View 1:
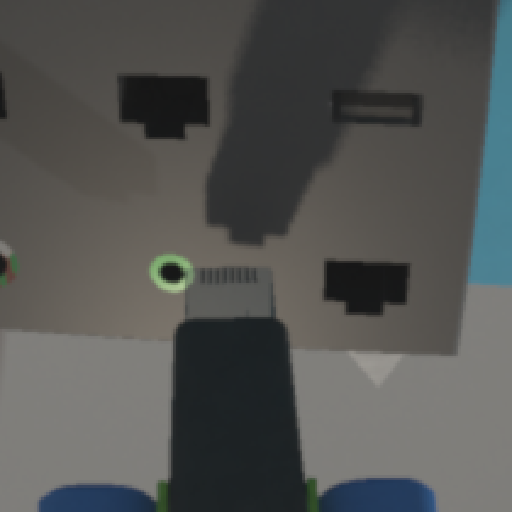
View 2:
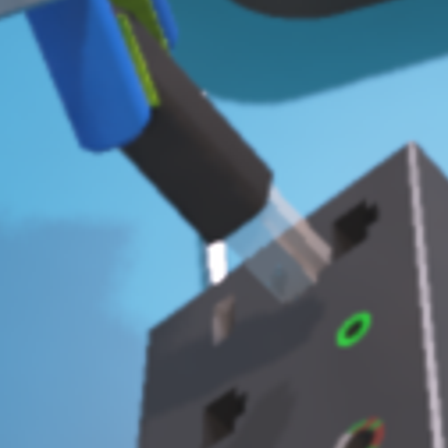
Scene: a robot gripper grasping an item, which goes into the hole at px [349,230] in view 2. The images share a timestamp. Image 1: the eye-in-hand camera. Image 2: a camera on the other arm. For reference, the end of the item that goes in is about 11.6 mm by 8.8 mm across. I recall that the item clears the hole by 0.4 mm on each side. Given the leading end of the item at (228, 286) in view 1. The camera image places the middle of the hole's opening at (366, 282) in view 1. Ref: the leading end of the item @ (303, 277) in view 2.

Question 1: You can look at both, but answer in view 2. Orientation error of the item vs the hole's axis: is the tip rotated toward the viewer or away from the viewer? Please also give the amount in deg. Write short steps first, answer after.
If it were straight, the item would be seen about 64° from end-on
It's seen about 71° from end-on
Its tail end leans 71 - 64 = 7° away from the viewer, so its tip points toward the viewer
So: Toward, 7°
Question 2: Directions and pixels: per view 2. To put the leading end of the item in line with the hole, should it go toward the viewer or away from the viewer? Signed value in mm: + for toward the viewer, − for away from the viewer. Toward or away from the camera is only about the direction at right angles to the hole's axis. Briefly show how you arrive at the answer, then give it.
View 2: tip at (303, 277), hole at (349, 230)
View 1: tip at (228, 286), hole at (366, 282)
Let g be the gap along the axis, d the offset away from view 2's camera, and s the offset to the right in view 2
s ≈ -10.6 mm
In view 2 it looks -0.2 mm out along the axis: 0.9 g + 0.44 d + 0.01 s = -0.2
In view 1 it looks -19.0 mm across the axis (right is positive): 0.95 d + 0.32 s = -19.0
Solving: g = 7.9 mm, d = -16.4 mm
So: -16.4
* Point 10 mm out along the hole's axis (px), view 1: (366, 323)
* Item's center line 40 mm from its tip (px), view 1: (236, 496)
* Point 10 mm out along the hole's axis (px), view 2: (312, 191)
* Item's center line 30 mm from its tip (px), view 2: (180, 141)
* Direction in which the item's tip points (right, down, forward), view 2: [0.69, 0.64, 0.35]
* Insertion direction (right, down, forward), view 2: [0.71, 0.55, 0.45]
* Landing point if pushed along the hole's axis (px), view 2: (334, 307)
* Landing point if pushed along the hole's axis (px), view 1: (234, 255)
